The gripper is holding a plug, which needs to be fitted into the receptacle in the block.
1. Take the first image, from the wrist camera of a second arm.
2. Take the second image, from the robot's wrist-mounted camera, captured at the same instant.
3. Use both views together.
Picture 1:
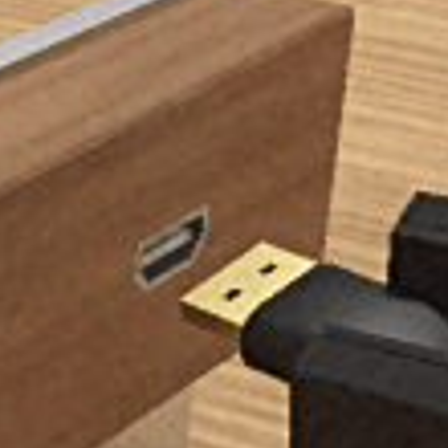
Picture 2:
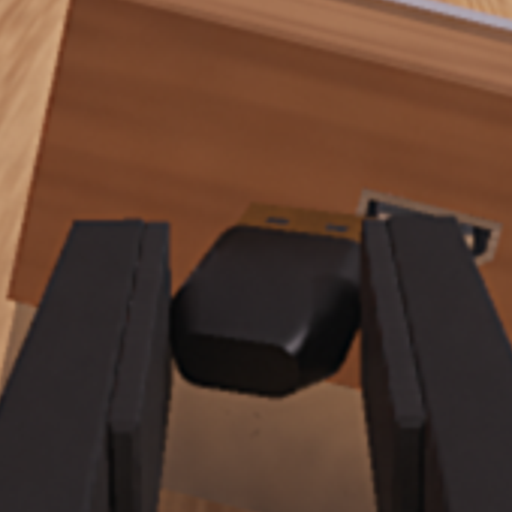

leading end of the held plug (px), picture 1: (220, 287)
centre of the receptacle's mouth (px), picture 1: (171, 250)
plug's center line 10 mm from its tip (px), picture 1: (292, 316)
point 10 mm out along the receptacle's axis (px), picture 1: (246, 271)
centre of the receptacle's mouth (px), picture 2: (425, 233)
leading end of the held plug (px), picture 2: (316, 229)
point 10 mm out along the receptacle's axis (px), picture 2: (427, 274)
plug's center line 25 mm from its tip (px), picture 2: (250, 340)
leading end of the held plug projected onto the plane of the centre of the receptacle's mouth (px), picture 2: (323, 178)
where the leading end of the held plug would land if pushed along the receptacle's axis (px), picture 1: (116, 256)
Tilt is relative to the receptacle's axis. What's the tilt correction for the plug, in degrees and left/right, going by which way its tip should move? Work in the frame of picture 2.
10° left
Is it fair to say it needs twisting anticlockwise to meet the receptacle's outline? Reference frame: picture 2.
No
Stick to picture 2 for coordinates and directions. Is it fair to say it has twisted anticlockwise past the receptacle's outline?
Yes
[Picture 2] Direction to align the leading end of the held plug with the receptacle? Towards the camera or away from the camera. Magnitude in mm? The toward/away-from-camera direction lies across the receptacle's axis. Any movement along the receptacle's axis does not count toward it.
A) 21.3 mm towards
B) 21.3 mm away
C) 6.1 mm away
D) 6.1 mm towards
C
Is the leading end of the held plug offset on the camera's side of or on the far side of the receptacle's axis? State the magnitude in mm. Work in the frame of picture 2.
camera's side, 6.1 mm
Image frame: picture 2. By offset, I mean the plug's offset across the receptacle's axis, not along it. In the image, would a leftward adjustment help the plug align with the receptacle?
No
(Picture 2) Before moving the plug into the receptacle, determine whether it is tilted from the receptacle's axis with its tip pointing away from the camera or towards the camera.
away
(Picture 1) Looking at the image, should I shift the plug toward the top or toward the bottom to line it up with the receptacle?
Shift it toward the top of the image.
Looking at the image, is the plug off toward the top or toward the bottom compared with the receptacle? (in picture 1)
It's off toward the bottom of the image.
